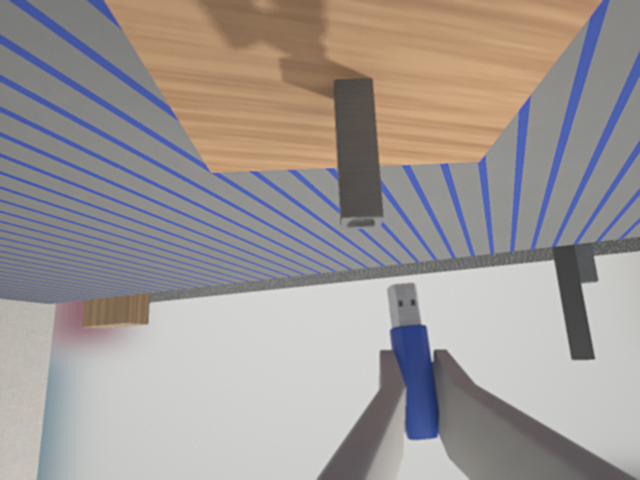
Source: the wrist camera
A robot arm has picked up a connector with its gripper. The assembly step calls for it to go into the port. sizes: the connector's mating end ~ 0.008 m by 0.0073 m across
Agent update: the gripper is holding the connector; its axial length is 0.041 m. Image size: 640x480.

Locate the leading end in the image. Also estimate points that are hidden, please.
[401, 285]
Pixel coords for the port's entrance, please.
[361, 223]
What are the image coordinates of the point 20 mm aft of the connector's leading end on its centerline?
[411, 356]
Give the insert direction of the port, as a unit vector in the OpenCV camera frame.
[-0.04, -0.97, 0.25]
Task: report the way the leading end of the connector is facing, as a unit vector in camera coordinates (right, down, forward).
[-0.09, -0.96, 0.26]
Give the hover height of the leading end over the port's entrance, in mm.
20 mm
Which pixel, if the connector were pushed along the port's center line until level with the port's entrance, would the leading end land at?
[396, 218]
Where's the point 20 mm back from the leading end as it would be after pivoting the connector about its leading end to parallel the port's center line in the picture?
[408, 356]
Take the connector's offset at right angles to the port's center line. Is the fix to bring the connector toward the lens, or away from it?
Away from the lens, 2 mm.
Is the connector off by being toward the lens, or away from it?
Toward the lens, 2 mm.
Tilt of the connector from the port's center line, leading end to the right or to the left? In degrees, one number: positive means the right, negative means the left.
-3
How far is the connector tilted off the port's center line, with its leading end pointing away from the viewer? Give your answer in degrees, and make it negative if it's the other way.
0
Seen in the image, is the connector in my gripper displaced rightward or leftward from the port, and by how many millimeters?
Rightward, 11 mm
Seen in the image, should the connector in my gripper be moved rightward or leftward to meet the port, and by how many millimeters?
Leftward, 11 mm
